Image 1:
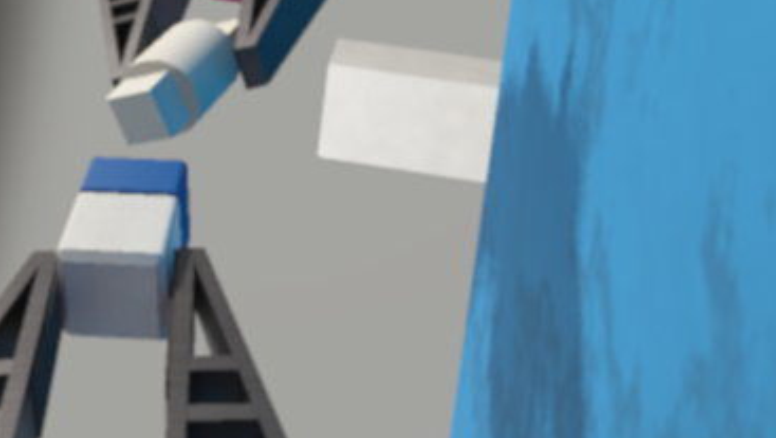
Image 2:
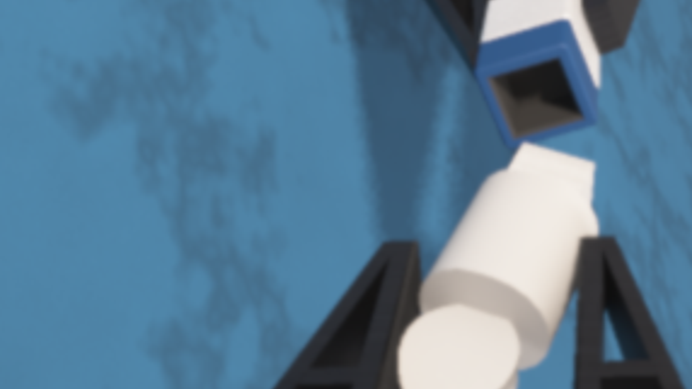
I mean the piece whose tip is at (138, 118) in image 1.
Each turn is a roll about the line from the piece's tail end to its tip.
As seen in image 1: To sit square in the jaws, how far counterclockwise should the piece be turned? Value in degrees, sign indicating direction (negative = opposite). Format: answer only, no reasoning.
-6.0
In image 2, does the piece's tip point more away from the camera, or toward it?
Away
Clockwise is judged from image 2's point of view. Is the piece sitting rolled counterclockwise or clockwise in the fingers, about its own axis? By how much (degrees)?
6.0 deg clockwise
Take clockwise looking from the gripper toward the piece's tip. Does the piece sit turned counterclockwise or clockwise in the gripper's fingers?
Clockwise
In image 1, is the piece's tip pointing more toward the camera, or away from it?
Toward
